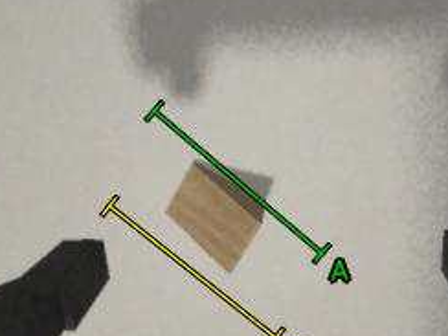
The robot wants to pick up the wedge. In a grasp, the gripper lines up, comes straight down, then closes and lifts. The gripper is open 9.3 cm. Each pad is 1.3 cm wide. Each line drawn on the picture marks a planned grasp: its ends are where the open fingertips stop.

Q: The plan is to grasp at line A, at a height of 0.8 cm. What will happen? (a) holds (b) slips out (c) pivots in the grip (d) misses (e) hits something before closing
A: b
